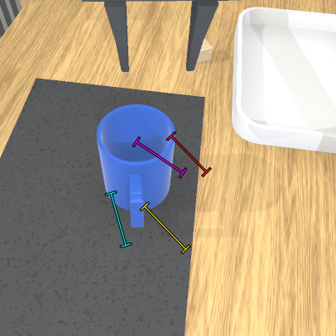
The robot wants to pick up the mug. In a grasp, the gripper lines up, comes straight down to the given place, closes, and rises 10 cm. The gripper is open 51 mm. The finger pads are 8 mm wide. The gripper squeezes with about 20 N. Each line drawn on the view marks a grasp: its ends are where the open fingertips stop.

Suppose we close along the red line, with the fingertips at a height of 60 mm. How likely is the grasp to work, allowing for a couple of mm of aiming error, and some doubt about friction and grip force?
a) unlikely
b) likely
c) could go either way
a
